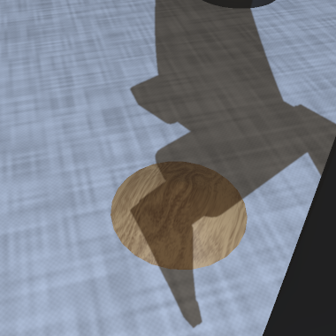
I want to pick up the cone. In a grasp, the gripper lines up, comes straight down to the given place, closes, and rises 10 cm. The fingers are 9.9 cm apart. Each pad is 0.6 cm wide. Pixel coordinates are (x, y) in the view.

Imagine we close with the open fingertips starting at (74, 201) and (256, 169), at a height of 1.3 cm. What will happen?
It slips out of the fingers as they lift.
